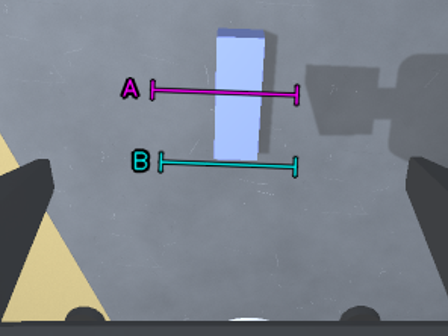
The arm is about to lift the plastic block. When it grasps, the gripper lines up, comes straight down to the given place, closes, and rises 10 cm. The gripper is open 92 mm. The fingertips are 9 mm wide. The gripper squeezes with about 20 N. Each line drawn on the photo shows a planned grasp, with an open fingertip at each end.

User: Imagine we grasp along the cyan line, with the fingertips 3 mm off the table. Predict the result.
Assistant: The fingers miss it, and close on air.
